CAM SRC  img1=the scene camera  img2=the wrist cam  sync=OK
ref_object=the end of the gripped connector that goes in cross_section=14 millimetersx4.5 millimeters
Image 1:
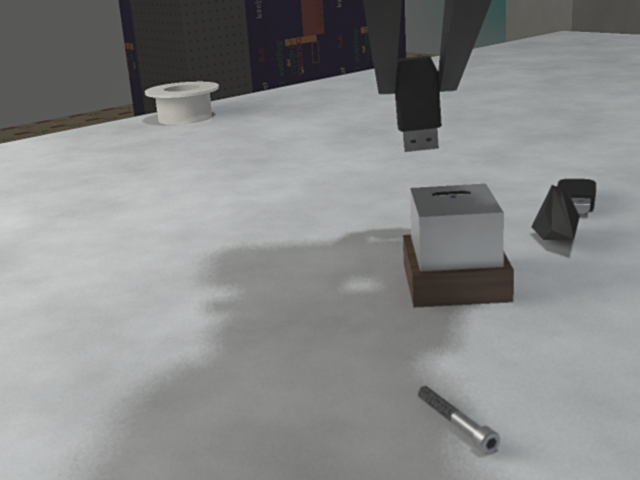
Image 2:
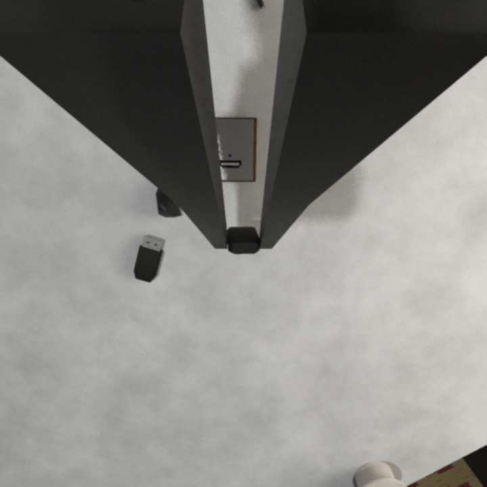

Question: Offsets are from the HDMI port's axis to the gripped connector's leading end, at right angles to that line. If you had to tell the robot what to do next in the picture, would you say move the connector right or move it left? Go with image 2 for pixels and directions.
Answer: I'd say move it left.
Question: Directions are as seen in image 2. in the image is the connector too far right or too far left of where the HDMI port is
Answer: too far right
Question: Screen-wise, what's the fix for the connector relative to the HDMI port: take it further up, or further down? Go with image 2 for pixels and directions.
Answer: Take it further up on the screen.
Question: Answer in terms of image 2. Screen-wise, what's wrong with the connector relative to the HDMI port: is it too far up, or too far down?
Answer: It's too far down on the screen.
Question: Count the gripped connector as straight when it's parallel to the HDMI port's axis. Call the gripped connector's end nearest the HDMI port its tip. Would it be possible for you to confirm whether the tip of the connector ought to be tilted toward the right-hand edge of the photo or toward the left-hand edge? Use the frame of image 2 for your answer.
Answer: It ought to be tilted toward the right-hand edge.
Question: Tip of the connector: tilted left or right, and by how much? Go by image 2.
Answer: Left by 3°
